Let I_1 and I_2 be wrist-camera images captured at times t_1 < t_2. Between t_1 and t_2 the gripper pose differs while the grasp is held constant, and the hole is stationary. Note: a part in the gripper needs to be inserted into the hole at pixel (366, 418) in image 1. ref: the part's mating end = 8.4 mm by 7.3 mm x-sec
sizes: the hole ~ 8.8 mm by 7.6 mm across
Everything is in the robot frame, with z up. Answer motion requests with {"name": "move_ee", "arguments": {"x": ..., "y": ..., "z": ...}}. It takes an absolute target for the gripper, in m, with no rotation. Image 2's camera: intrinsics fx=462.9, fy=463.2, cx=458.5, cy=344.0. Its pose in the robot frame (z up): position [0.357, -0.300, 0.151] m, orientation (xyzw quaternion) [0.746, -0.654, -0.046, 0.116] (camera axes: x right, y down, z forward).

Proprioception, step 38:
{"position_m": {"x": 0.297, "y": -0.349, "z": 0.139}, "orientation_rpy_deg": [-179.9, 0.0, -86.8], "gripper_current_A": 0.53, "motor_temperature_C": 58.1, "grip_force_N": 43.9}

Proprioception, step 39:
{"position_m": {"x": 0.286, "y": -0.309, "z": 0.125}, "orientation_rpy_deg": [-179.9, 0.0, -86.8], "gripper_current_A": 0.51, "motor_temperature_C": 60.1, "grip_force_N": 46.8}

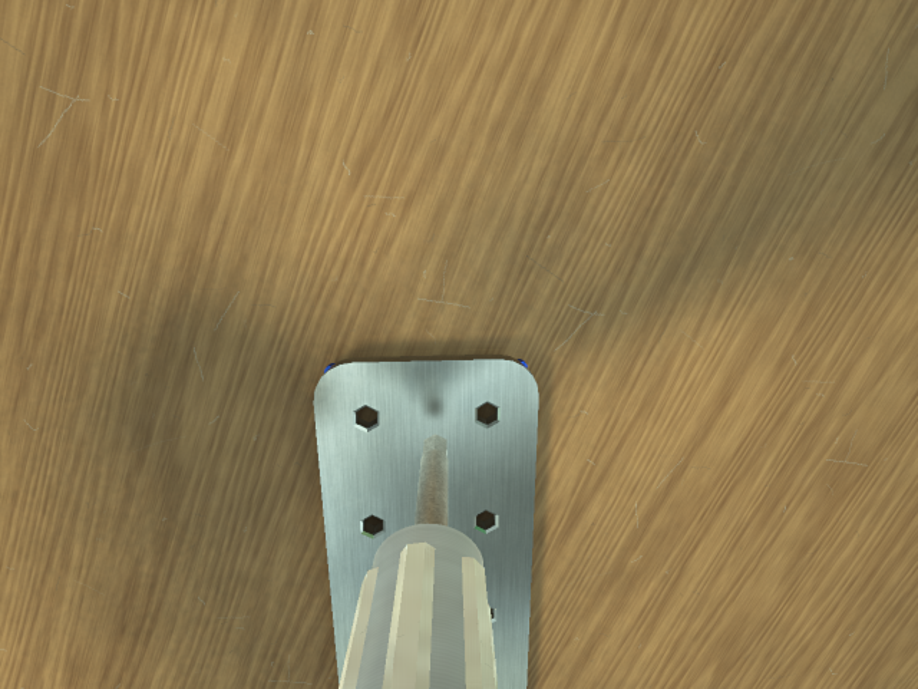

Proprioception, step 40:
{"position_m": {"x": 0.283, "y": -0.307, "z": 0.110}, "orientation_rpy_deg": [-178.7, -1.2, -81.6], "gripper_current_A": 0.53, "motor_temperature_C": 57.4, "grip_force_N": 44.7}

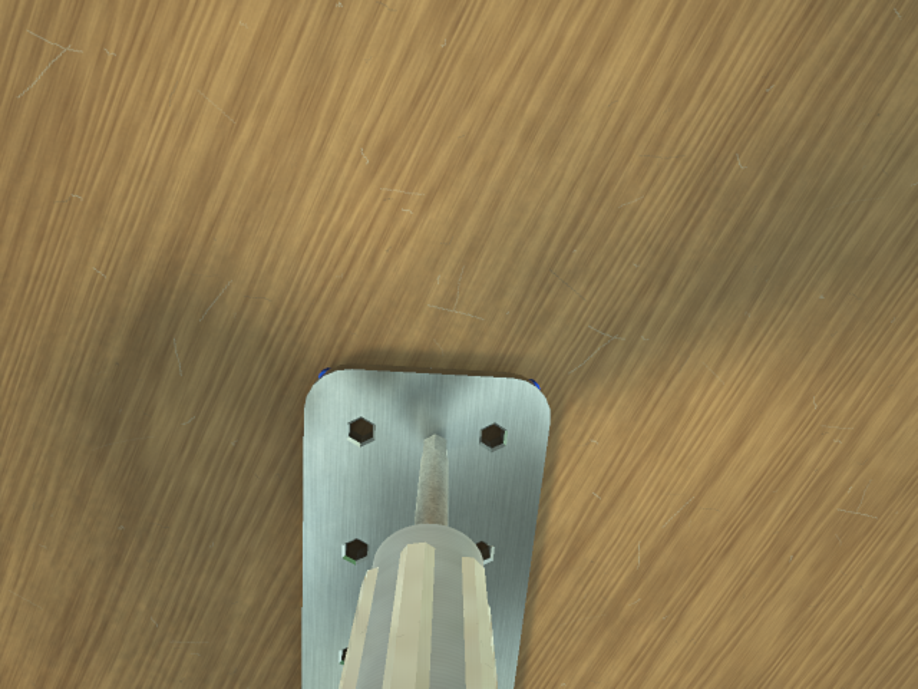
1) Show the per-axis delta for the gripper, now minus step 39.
{"x": -0.003, "y": 0.002, "z": -0.015}
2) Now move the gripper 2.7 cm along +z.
{"name": "move_ee", "arguments": {"x": 0.283, "y": -0.307, "z": 0.137}}
